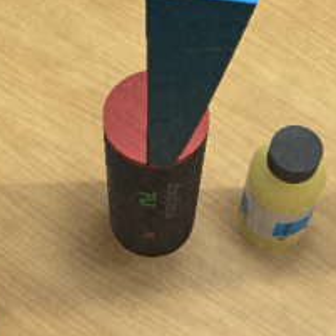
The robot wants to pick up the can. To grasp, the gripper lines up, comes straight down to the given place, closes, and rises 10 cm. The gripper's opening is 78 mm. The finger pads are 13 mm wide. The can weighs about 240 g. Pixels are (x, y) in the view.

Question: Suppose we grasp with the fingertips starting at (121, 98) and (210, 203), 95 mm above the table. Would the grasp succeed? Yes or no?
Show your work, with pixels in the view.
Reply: Way in: clear.
The fingers overlap it by 39 mm from their tips.
Width at the pads: 52 mm
Once gripped, the pads press on it head-on.
Weight: about 240 g
Center of mass: (153, 172), 5 mm horizontally from the middle of where it's gripped
The pads can hold that.
Answer: Yes
